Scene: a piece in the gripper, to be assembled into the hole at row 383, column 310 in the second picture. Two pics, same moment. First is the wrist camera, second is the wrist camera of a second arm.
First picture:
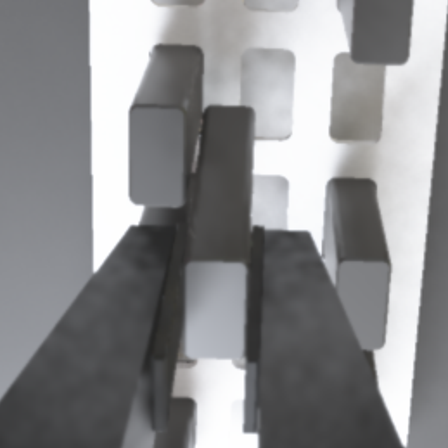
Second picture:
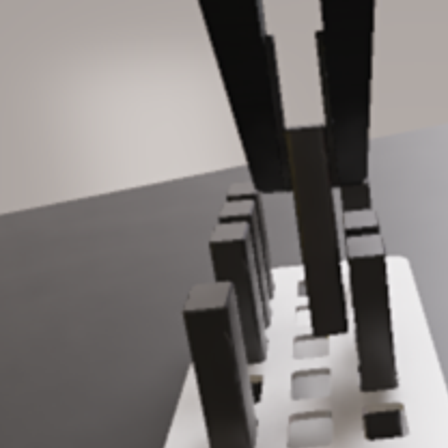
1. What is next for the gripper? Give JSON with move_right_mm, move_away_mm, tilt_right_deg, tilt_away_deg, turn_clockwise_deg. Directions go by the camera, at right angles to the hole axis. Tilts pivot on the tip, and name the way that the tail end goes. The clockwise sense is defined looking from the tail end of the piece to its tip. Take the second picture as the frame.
{"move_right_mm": -6.4, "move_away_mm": -5.8, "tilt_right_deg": 0, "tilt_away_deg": -7, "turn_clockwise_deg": 0}
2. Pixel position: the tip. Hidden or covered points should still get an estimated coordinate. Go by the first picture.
(228, 147)
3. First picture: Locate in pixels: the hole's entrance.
(267, 95)
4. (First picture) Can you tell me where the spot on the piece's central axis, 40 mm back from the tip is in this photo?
(217, 283)
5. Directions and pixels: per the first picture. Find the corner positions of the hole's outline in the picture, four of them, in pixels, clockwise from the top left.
(241, 47), (296, 49), (291, 141), (238, 139)
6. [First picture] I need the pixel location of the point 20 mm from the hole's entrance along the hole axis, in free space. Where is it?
(265, 134)
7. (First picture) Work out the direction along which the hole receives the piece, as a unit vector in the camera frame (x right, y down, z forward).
[-0.03, -0.33, 0.94]
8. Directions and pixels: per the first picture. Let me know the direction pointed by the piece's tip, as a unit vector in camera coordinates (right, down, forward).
[-0.03, -0.44, 0.90]
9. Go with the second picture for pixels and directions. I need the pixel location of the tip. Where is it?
(330, 328)
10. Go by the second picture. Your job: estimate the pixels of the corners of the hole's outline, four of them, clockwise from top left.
(291, 370), (330, 366), (331, 396), (289, 401)
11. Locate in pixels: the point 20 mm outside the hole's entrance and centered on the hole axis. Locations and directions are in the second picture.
(299, 303)
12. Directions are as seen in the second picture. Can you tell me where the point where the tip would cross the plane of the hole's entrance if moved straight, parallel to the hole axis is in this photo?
(336, 370)
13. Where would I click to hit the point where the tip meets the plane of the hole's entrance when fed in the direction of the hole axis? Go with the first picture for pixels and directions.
(231, 125)
